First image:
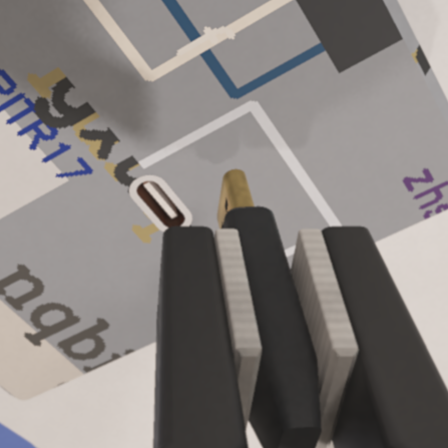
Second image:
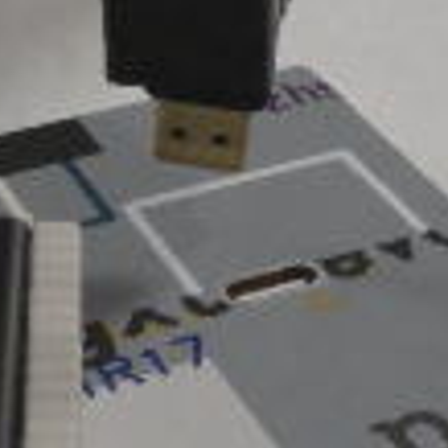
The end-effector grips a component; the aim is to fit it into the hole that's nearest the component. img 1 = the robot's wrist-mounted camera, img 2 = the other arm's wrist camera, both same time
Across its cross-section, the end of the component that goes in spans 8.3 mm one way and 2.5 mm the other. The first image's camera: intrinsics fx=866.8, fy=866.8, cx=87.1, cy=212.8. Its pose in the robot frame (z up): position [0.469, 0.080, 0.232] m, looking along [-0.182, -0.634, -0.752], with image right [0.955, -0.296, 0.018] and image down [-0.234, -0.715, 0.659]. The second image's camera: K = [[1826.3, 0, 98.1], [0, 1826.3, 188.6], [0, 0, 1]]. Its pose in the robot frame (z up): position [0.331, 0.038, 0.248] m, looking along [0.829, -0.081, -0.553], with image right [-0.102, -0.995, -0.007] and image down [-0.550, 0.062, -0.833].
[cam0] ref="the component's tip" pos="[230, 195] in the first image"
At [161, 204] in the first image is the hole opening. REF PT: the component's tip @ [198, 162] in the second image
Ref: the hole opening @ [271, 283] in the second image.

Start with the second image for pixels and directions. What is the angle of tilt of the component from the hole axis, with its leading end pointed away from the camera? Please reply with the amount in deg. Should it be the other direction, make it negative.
-2
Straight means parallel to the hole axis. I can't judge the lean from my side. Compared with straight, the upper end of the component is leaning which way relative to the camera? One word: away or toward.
away
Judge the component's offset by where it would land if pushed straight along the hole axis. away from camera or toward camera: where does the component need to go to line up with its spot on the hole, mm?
toward camera, 7 mm
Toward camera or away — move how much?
7 mm toward the camera.
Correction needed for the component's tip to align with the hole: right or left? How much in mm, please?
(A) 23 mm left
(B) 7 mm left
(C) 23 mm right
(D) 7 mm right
D
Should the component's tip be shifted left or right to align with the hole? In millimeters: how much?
7 mm right
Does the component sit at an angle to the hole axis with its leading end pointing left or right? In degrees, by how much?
4° left
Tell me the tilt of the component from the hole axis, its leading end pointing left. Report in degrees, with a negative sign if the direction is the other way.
4
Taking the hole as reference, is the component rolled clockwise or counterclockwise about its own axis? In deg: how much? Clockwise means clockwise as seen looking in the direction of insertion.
35° clockwise
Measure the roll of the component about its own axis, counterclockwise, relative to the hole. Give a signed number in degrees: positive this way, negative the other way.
-35
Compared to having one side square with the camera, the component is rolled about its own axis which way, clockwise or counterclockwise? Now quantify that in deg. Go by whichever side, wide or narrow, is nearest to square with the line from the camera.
5° clockwise
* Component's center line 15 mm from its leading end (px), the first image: [257, 301]
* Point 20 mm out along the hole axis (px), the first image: [176, 328]
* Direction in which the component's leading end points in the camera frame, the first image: [-0.06, -0.71, 0.70]
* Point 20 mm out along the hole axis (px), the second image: [282, 86]
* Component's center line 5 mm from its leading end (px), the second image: [203, 113]
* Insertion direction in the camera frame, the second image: [0.01, 0.83, 0.55]
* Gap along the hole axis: 8 mm
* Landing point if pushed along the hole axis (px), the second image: [196, 231]
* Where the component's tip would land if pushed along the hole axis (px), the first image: [221, 154]
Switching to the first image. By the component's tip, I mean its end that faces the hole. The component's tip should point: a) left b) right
b
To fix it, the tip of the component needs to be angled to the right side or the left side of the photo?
It needs to be angled to the right side.
